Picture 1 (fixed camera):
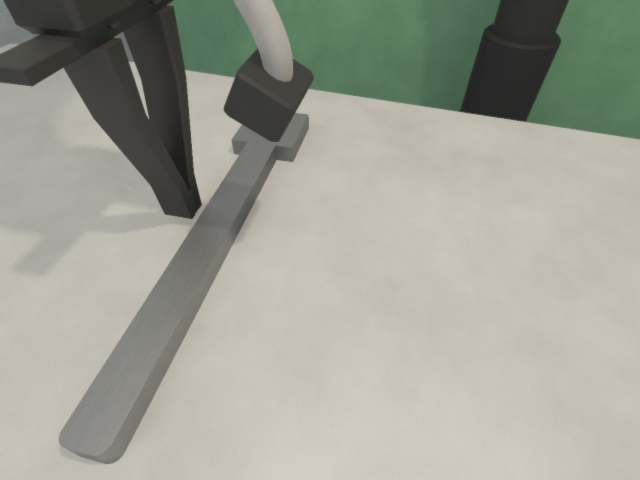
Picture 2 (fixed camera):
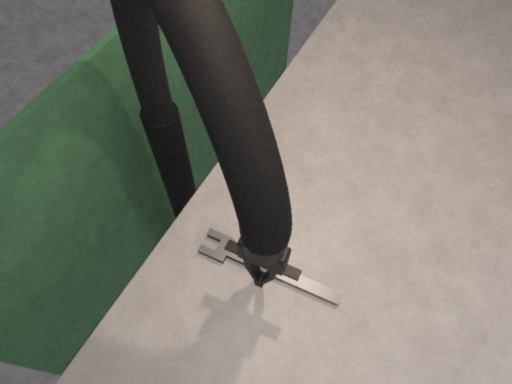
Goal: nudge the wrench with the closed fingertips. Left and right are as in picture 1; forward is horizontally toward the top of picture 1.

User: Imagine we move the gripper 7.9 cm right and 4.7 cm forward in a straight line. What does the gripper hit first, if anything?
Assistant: The wrench
